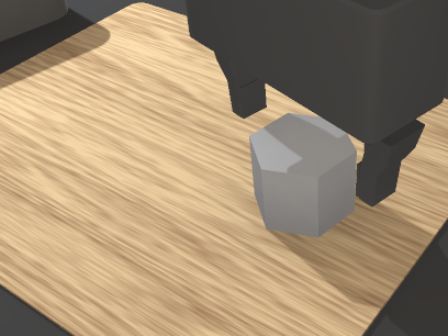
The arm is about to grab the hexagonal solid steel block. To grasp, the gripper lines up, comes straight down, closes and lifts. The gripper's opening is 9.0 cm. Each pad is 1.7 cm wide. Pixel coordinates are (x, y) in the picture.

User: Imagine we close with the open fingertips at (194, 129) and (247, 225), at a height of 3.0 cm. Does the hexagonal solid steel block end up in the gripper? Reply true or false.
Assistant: false
